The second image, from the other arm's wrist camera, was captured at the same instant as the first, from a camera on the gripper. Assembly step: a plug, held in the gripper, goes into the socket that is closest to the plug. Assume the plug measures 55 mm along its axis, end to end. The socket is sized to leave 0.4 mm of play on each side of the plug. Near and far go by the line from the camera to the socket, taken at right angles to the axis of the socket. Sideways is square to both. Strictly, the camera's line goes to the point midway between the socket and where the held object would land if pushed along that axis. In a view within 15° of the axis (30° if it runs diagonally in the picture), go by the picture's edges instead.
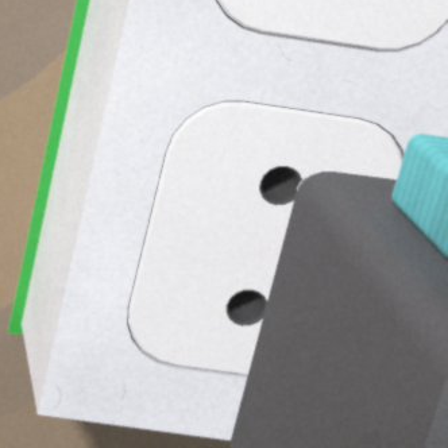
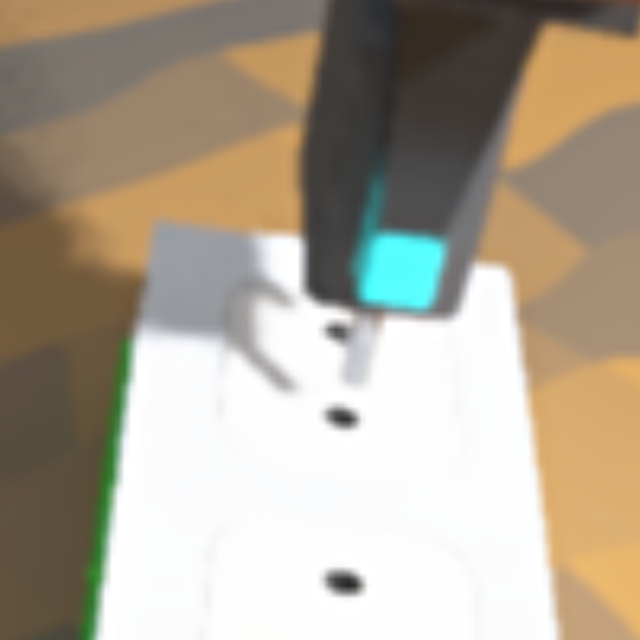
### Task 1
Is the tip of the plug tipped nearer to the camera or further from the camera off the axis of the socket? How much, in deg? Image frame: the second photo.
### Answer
0.0 deg
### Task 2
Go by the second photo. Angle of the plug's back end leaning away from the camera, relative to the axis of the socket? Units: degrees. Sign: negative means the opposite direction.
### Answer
0.0
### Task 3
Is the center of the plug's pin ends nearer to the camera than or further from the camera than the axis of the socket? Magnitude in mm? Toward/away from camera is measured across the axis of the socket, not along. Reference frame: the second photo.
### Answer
nearer, 3.8 mm
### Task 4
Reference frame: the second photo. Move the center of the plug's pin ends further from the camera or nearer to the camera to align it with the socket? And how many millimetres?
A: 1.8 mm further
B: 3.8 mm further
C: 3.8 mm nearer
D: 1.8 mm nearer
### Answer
B
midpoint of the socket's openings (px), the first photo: (263, 247)
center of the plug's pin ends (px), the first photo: (294, 254)
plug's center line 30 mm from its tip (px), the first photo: (390, 393)
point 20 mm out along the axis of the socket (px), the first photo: (313, 325)
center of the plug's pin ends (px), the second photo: (350, 339)
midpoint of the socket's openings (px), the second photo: (341, 374)
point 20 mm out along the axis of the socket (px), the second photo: (368, 255)
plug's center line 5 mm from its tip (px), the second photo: (357, 309)
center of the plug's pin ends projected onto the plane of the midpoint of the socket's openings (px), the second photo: (338, 390)
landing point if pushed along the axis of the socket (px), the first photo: (273, 223)
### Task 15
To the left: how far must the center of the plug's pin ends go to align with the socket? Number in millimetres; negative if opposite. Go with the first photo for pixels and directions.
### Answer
2.9
